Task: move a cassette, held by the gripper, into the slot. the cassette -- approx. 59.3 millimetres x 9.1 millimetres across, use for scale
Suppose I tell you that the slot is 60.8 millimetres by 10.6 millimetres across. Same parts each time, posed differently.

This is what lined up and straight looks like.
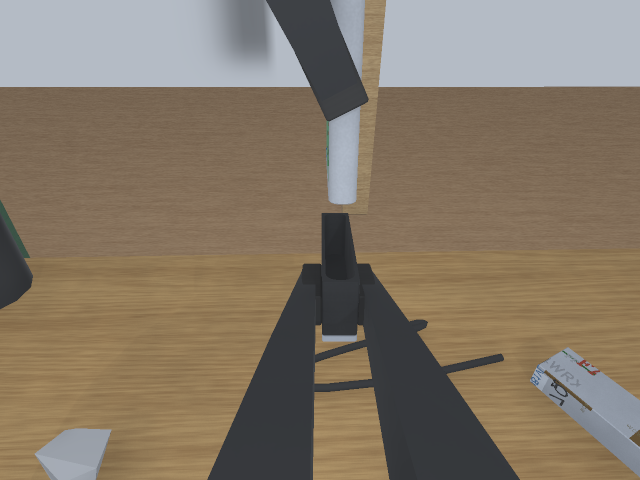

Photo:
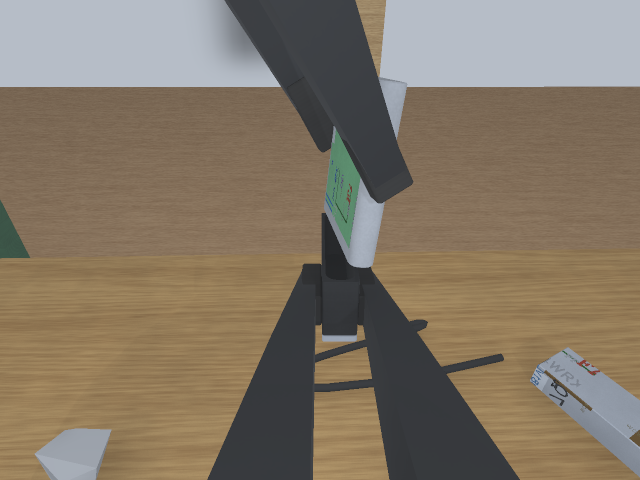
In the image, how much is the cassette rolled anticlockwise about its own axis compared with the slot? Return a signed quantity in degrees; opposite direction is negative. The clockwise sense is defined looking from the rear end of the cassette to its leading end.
+9
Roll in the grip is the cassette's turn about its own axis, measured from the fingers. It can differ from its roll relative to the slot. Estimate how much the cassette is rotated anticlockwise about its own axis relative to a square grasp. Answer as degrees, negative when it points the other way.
-5
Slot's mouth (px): [337, 241]
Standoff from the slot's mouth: 4.1 mm

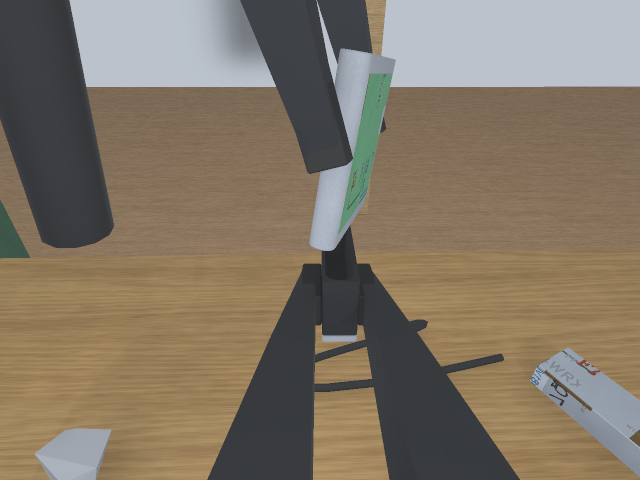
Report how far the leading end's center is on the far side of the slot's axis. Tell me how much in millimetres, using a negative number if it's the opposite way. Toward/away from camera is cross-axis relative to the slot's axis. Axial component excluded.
-3.2
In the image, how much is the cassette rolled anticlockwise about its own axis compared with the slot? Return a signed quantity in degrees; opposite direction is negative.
-17
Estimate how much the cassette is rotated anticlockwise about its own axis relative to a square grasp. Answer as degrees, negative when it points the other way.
0
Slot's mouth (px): [337, 241]
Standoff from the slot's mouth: 11.0 mm

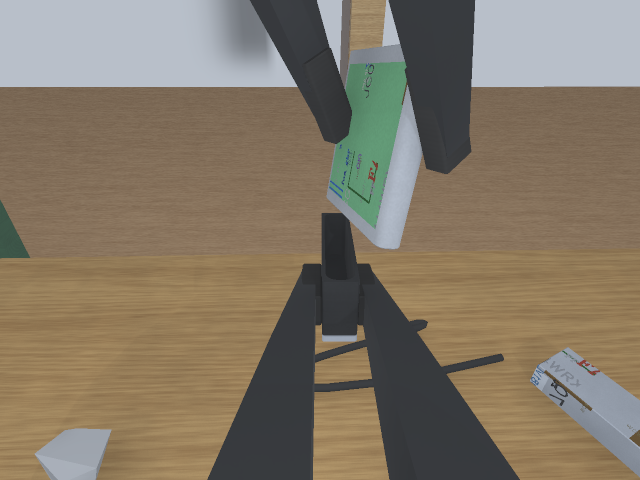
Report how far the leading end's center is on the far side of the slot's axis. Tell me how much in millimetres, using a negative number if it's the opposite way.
-5.7
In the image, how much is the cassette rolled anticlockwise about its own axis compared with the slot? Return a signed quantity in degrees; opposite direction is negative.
+16
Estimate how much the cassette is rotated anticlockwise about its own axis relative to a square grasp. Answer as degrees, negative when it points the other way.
-21
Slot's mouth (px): [337, 241]
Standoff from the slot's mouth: 13.0 mm

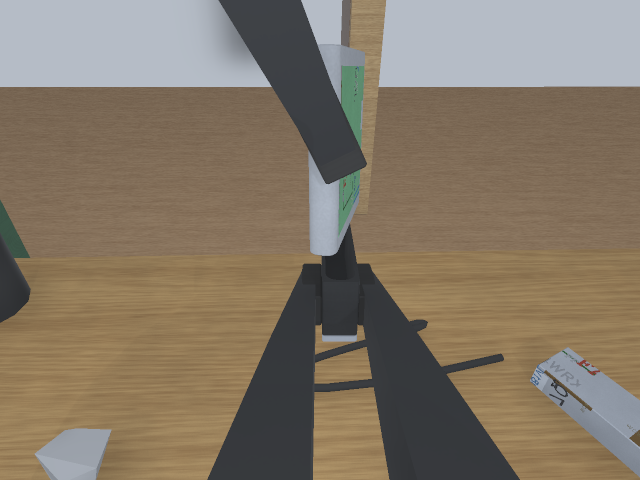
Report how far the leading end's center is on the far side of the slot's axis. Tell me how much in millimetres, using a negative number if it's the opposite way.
-8.2
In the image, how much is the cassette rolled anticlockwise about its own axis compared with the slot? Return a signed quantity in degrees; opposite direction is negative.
-13
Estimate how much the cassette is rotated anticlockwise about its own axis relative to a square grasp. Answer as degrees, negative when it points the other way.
-13
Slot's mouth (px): [337, 241]
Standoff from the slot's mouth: 12.0 mm

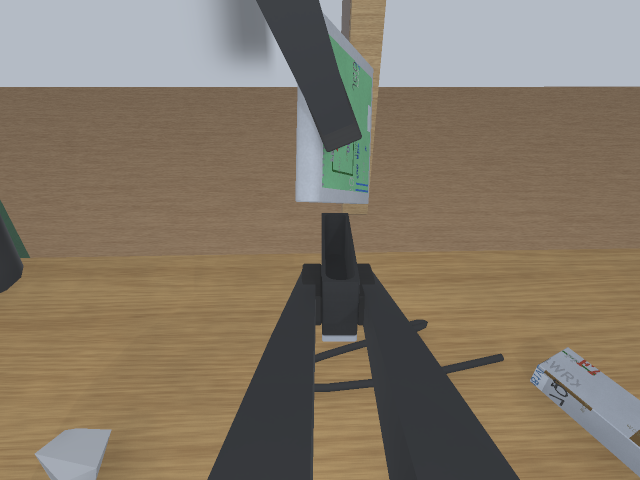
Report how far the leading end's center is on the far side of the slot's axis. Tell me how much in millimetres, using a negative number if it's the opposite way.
+0.3
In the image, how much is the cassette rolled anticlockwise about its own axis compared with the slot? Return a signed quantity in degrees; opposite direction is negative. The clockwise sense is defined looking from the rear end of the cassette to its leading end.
-25
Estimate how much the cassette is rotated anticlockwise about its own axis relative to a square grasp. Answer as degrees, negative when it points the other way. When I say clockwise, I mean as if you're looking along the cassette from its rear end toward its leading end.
-25
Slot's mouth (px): [337, 241]
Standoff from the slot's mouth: 16.9 mm

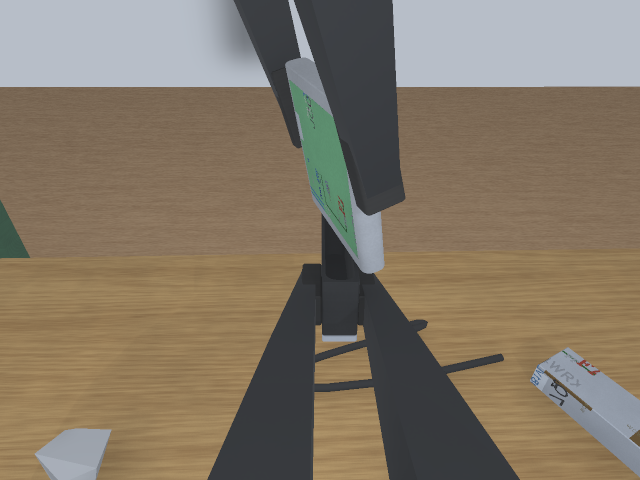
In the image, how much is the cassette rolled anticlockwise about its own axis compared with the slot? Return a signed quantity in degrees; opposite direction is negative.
+19
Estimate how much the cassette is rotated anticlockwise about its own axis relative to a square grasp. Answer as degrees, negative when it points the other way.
0
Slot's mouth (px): [337, 241]
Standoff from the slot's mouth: 6.2 mm

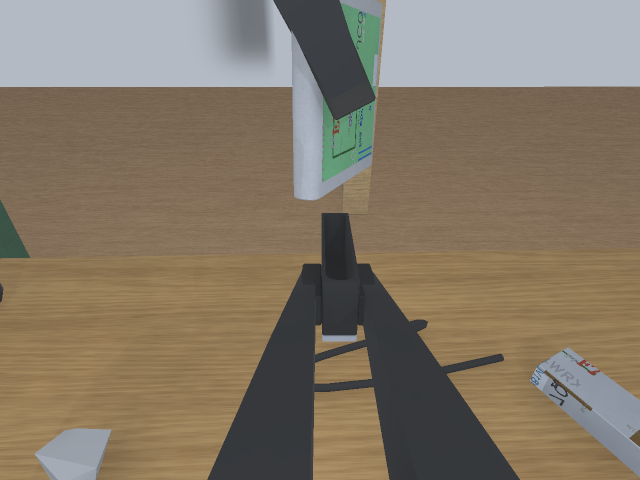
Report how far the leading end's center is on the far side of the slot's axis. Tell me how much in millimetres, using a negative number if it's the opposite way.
-3.6
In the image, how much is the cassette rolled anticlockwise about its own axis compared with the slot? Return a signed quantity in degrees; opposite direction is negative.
-25
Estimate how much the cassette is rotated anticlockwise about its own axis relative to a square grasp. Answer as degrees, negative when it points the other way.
-29
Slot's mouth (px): [337, 241]
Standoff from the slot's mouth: 28.4 mm
